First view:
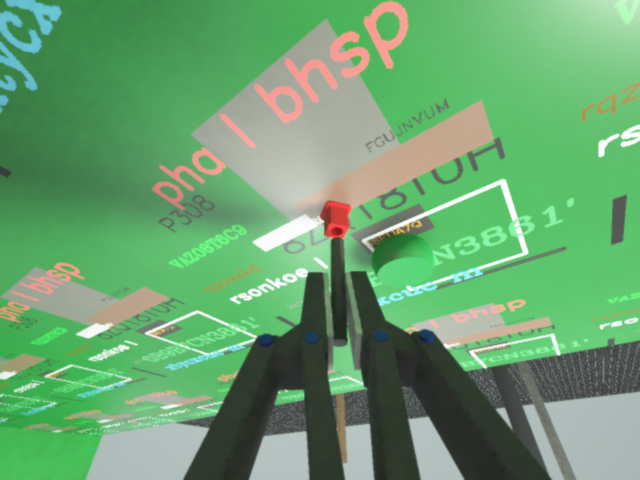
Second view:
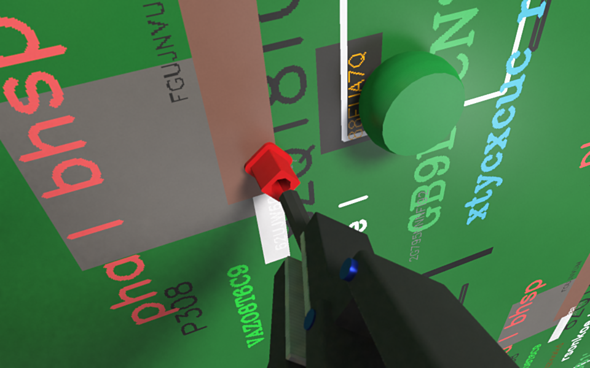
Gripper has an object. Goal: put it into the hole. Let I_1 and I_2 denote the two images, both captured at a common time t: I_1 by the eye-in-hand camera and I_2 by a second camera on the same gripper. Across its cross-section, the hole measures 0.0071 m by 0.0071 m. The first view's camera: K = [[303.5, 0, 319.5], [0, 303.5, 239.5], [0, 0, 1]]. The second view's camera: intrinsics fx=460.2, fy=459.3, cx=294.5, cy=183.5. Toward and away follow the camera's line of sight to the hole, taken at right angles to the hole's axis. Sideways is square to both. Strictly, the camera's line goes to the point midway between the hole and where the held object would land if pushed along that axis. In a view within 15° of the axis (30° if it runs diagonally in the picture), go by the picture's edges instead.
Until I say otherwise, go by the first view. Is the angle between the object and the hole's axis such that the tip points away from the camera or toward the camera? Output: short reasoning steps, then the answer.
Tip at (337, 241)
50 mm back along its center line: (338, 331)
If it were straight, that would be at (342, 334)
The difference has a component of 3.0 px toward the camera
At about 0.97 px/mm, that's 3.0 / 0.97 = 3.1 mm
Its tail end leans asin(3.1 / 50) = 4° that way, so its tip points away from the camera
Answer: away
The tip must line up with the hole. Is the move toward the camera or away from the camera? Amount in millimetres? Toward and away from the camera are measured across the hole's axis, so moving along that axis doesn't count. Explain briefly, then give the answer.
The first view: tip at (337, 241), hole at (336, 231)
The second view: tip at (288, 197), hole at (281, 186)
Let g be the gap along the axis, d the offset away from the first view's camera, and s the offset to the right in the first view
s ≈ 0.1 mm
In the first view it looks 5.1 mm out along the axis: 0.75 g + 0.66 d = 5.1
In the second view it looks 0.5 mm across the axis (right is positive): 0.68 d + 0.73 s = 0.5
Solving: g = 6.2 mm, d = 0.6 mm
Answer: toward, 0.6 mm
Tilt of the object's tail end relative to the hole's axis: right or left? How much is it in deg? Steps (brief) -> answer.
Tip at (337, 241)
50 mm back along its center line: (338, 331)
If it were straight, that would be at (342, 334)
The difference has a component of 3.2 px left
At about 2.42 px/mm, that's 3.2 / 2.42 = 1.3 mm
Its tail end leans asin(1.3 / 50) = 1° that way, so its tip points right
Answer: left, 1°
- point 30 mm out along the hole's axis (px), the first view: (339, 279)
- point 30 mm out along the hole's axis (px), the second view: (313, 245)
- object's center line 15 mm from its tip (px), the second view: (301, 226)
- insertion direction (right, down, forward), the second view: [-0.35, -0.60, 0.71]
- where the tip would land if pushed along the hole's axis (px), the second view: (282, 186)
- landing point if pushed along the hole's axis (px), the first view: (336, 232)
